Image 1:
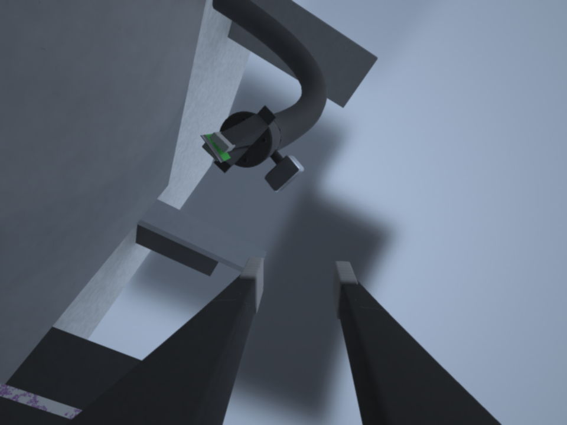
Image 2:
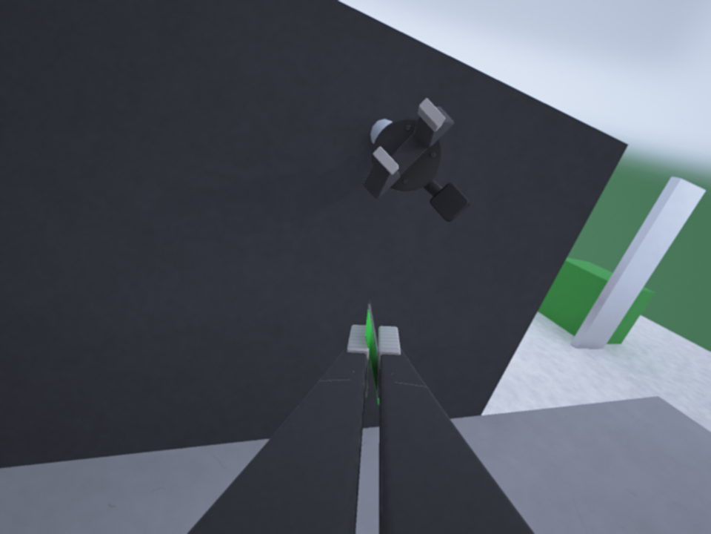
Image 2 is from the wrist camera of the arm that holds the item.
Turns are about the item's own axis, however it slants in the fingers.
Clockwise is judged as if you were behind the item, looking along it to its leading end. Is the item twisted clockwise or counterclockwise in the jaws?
Counterclockwise
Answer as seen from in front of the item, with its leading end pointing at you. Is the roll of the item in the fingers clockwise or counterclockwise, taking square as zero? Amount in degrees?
Clockwise, 11°
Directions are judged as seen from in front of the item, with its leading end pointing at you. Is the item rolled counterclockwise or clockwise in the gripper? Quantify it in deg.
Clockwise, 11°
